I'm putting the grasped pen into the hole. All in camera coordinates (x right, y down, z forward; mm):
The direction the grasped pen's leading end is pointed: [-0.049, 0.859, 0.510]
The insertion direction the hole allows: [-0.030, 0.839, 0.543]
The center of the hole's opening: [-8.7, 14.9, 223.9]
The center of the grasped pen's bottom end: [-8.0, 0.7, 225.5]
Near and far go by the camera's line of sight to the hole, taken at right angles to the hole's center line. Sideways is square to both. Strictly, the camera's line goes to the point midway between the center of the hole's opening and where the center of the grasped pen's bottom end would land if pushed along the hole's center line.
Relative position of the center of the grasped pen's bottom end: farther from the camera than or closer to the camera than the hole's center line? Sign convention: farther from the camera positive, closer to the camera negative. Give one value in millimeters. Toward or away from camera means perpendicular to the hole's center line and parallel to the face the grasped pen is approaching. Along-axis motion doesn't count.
+9
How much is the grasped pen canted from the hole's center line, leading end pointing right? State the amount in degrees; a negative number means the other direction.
-1
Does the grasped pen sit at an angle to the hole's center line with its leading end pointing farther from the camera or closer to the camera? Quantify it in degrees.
2° closer
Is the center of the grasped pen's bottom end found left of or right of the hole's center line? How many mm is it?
1 mm right
